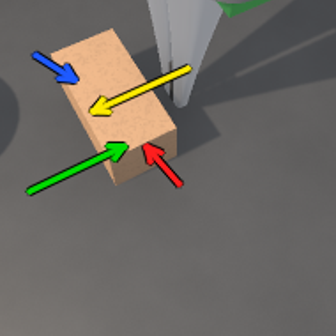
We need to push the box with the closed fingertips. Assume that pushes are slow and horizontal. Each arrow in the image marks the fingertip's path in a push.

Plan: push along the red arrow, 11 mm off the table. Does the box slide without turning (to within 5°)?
Yes.
